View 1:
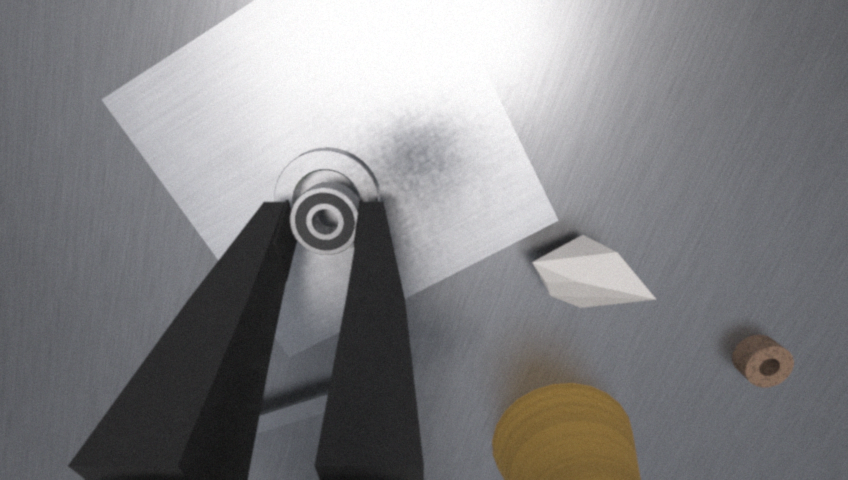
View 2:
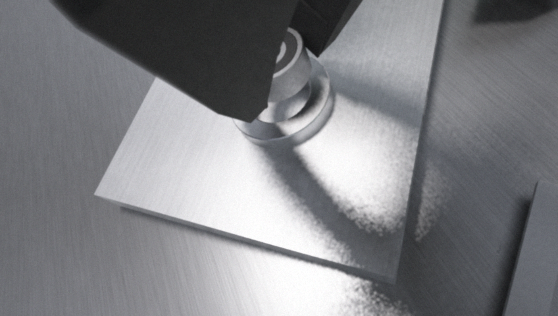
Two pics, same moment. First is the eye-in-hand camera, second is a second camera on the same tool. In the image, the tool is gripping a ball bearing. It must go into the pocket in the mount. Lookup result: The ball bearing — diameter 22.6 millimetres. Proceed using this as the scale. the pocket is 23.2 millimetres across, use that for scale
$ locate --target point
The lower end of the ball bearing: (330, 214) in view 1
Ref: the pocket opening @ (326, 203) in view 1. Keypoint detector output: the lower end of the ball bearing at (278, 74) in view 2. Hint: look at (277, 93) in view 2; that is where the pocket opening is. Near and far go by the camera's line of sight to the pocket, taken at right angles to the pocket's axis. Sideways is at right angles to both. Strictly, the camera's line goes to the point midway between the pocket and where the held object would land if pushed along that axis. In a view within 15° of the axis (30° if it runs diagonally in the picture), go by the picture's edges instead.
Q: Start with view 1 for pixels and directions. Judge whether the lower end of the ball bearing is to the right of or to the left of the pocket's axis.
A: Right

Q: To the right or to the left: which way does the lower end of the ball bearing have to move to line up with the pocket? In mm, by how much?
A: 3 mm left
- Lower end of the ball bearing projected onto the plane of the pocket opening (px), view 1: (334, 208)
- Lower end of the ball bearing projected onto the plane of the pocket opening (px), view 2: (286, 90)
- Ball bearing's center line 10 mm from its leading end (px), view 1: (324, 221)
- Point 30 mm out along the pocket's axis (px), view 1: (308, 227)
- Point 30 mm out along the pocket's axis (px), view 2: (243, 29)

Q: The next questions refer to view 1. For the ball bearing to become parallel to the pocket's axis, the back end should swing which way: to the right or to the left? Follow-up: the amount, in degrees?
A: 0°
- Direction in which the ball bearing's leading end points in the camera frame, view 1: [0.00, -0.28, 0.96]

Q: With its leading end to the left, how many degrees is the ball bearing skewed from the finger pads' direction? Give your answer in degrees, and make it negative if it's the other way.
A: 0

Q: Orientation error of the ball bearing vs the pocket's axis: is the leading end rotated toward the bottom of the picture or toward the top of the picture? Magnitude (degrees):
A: 2° down

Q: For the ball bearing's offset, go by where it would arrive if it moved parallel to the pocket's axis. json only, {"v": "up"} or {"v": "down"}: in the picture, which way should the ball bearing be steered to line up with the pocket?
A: {"v": "up"}

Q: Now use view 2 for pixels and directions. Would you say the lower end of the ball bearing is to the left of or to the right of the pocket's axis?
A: Right
